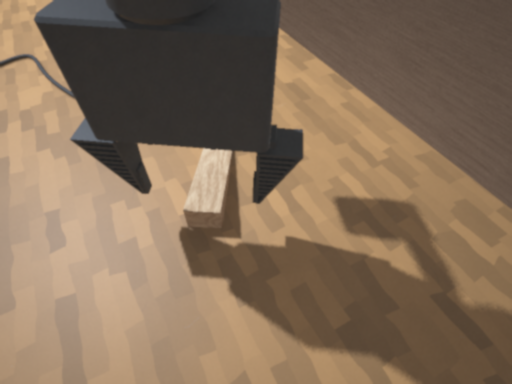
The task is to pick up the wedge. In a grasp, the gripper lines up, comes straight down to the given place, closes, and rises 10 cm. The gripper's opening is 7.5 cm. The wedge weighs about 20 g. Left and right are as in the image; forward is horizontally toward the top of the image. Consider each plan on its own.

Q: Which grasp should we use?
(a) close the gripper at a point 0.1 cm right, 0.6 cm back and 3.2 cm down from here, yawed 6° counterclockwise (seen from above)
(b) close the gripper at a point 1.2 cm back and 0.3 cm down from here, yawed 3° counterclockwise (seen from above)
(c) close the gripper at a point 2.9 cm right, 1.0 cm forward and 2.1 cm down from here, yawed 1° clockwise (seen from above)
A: (a)

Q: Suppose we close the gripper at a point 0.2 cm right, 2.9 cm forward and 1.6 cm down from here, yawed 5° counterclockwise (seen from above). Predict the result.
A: The fingers miss it, and close on air.

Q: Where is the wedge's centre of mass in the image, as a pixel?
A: (210, 187)

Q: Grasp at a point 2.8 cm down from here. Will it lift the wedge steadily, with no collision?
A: Yes

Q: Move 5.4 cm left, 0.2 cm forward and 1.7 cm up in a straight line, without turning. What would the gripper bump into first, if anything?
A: Nothing

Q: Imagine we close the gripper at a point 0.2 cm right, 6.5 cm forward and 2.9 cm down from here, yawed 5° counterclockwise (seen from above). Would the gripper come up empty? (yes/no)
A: no

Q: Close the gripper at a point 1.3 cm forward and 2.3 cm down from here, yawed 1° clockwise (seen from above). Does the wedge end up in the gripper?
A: Yes

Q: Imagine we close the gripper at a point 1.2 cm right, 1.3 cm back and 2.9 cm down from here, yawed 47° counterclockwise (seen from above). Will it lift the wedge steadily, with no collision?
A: No.

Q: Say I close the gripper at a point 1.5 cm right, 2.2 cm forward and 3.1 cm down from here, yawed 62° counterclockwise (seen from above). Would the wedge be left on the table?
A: Yes

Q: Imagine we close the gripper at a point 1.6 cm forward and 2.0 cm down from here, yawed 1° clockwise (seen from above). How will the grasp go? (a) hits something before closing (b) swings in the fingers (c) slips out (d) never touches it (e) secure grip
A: e

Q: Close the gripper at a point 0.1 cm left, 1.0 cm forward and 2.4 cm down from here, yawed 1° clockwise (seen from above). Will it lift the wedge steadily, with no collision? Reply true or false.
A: true
